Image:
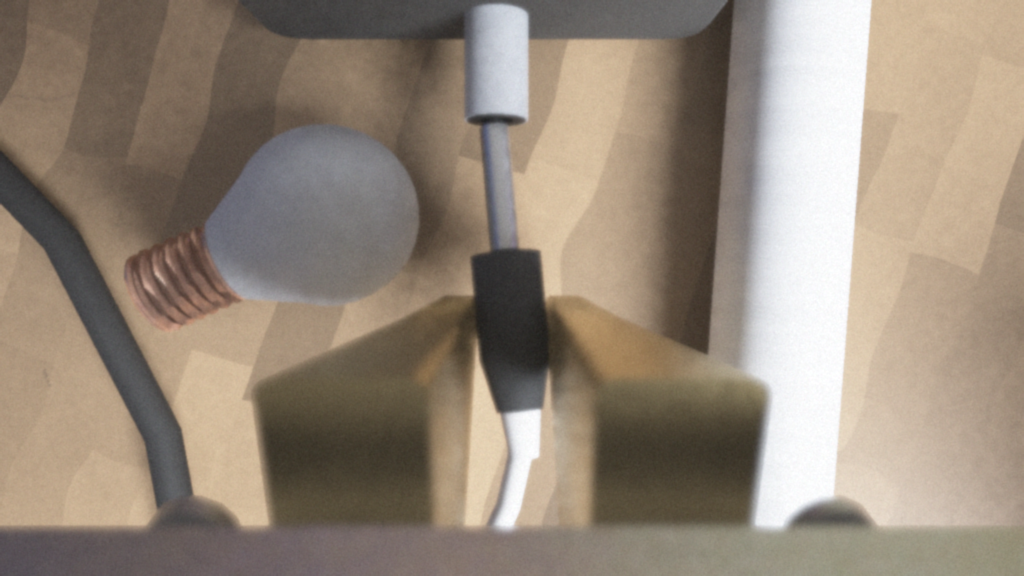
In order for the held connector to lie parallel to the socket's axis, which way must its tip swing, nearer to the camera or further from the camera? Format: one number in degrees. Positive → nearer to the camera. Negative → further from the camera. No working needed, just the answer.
6
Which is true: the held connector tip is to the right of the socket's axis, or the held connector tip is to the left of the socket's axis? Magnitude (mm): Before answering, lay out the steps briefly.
Tip at [493, 123], socket at [496, 120]
Gap along the axis ≈ 0.3 mm
Pushed straight in, it lands at [493, 121]
Its miss has a component of 2.6 px to the left
Scale that way ≈ 7.39 px/mm
Offset = 2.6 / 7.39 = 0.4 mm
=> 0.4 mm left
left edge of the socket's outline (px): [479, 120]
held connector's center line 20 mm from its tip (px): [506, 269]
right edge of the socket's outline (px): [513, 120]
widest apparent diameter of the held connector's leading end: 20 px
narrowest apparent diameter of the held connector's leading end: 7 px
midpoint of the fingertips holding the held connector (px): [512, 308]
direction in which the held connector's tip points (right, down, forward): [-0.09, -0.99, 0.09]
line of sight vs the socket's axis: 78°
